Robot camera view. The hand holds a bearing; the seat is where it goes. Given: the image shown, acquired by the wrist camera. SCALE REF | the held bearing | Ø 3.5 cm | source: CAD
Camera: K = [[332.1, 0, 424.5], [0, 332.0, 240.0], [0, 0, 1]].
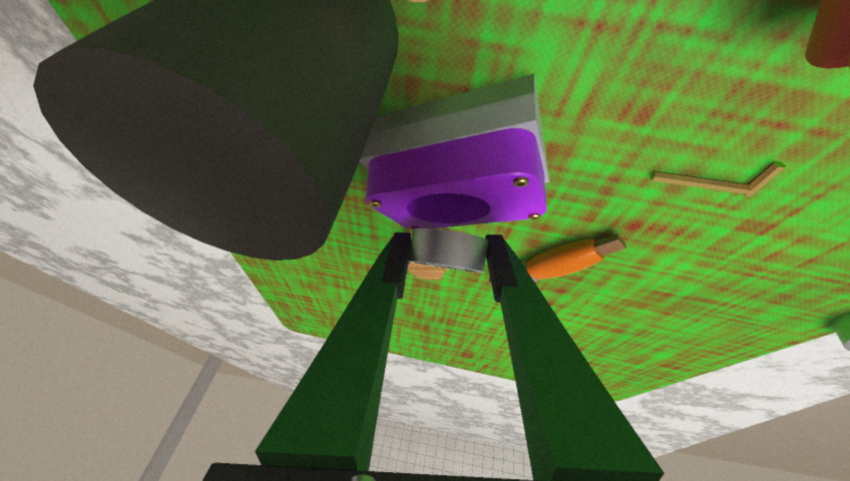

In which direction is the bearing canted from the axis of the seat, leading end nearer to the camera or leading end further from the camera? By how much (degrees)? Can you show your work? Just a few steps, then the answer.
If it were straight, the bearing would be seen about 74° from end-on
It's seen about 83° from end-on
Its back end leans 83 - 74 = 9° further from the camera, so its leading end points nearer to the camera
So: 9° nearer

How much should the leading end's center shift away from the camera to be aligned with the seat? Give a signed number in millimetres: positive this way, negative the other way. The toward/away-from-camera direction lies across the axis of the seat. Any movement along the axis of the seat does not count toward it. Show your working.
Leading end at [450, 235], seat at [448, 210]
Gap along the axis ≈ 7.5 mm
Pushed straight in, it lands at [450, 220]
Its miss has a component of 10.4 px further from the camera
Scale that way ≈ 0.76 px/mm
Offset = 10.4 / 0.76 = 13.7 mm
So: -13.7

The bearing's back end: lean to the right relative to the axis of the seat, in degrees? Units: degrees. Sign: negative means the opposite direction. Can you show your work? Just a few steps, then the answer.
Leading end at [450, 235]
10 mm back along its center line: [447, 257]
If it were straight, that would be at [449, 257]
The difference has a component of 2.8 px to the left
At about 2.19 px/mm, that's 2.8 / 2.19 = 1.3 mm
Its back end leans asin(1.3 / 10) = 7° that way, so its leading end points to the right
So: -7

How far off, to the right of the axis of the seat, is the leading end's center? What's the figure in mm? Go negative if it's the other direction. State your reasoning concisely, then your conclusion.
Leading end at [450, 235], seat at [448, 210]
Gap along the axis ≈ 7.5 mm
Pushed straight in, it lands at [450, 220]
Its miss has a component of 2.2 px to the right
Scale that way ≈ 2.23 px/mm
Offset = 2.2 / 2.23 = 1.0 mm
So: 1.0

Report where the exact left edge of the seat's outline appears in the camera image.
[406, 209]

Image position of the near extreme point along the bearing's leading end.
[449, 230]

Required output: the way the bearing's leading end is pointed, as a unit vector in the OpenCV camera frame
[0.15, -0.98, 0.10]

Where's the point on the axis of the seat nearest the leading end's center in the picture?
[447, 226]
